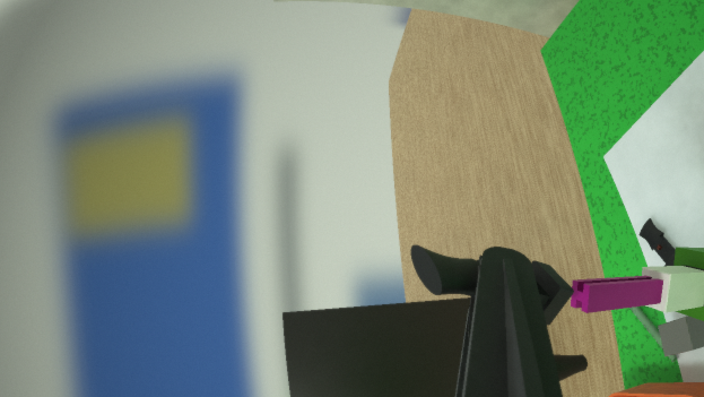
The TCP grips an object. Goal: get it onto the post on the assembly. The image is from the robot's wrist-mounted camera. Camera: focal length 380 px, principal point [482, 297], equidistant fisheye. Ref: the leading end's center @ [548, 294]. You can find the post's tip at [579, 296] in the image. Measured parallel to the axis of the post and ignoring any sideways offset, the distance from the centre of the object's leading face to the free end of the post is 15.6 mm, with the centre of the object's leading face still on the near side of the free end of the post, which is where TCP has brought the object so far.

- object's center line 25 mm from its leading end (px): [508, 285]
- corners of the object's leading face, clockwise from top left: [548, 263], [575, 291], [548, 326], [524, 297]
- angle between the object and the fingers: 62°
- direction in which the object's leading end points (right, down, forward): [0.73, 0.13, 0.67]
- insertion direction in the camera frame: [0.91, -0.07, 0.40]
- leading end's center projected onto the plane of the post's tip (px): [577, 292]
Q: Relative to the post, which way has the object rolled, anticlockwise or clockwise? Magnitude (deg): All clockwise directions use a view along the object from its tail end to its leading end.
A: 25° clockwise
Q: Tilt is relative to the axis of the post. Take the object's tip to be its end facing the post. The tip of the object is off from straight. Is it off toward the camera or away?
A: away
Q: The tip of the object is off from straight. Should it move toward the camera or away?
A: toward
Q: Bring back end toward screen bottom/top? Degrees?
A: Toward screen bottom, 10°
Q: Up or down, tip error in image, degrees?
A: Down 10°
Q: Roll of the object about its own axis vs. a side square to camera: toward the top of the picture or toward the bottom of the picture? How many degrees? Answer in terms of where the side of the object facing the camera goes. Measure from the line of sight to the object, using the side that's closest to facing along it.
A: 29° down
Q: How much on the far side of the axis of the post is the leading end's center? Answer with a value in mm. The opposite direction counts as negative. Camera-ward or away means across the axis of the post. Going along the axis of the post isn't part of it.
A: 1.1
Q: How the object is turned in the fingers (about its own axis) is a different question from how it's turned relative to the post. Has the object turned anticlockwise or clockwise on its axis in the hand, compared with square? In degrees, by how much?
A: 1° clockwise
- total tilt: 22°
